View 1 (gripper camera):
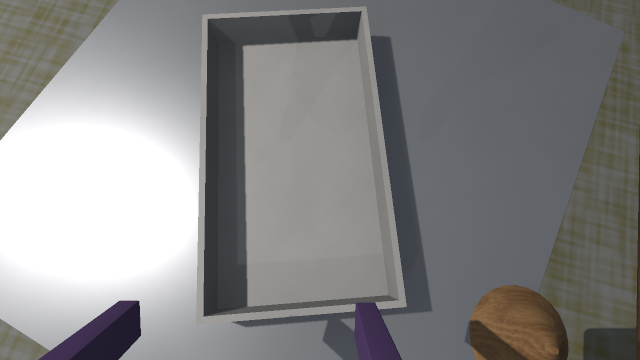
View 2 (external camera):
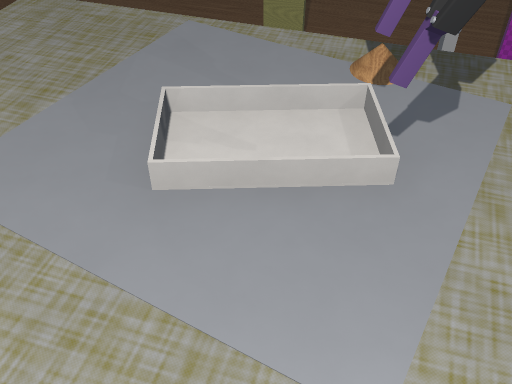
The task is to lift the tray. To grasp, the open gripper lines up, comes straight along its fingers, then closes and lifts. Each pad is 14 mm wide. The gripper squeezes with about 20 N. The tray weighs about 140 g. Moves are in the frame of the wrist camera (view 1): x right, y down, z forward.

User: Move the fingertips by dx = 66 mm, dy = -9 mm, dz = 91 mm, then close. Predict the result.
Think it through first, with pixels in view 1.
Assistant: Open fingertips: (319, 243) and (439, 245)
Their height above the table: 17 mm
Way in: clear.
The fingers overlap it by 17 mm from their tips.
Width at the pads: 4 mm
Once gripped, the pads press on it head-on.
Weight: about 140 g
Center of mass: (294, 154)
The pads can hold that.
Answer: It's held firmly, and lifts cleanly.

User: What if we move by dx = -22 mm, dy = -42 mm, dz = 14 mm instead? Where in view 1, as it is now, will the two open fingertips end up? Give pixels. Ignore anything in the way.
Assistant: (106, 200) and (298, 203)

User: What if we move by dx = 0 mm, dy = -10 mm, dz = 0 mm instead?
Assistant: (140, 291) and (354, 293)

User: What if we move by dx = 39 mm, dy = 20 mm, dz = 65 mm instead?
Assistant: (273, 304) and (410, 305)

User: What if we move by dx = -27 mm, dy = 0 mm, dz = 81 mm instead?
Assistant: (171, 261) and (297, 262)

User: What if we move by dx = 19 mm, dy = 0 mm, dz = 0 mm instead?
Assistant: (190, 318) and (404, 320)

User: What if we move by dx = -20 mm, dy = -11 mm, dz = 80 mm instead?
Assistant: (182, 244) and (309, 246)
